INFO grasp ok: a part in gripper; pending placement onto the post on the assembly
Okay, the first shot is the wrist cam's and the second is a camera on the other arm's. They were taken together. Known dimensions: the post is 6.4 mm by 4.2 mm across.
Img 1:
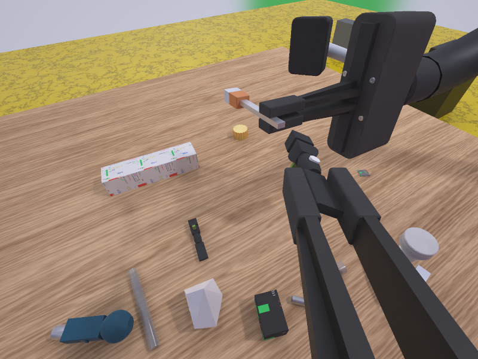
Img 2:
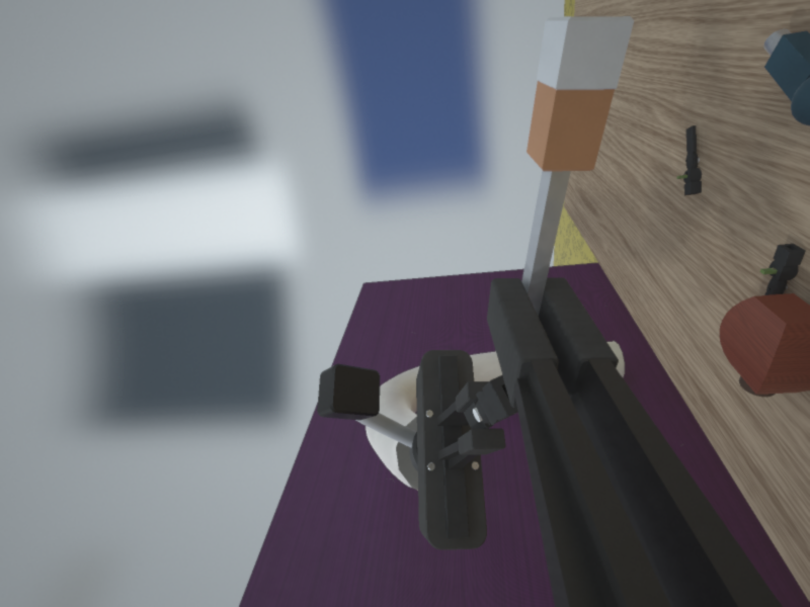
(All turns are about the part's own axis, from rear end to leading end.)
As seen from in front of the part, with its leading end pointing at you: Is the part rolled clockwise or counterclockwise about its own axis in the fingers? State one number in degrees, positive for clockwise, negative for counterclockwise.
-23.1
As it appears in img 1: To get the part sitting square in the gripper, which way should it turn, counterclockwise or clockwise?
Counterclockwise
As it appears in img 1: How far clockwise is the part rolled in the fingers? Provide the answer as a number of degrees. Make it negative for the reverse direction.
23.1
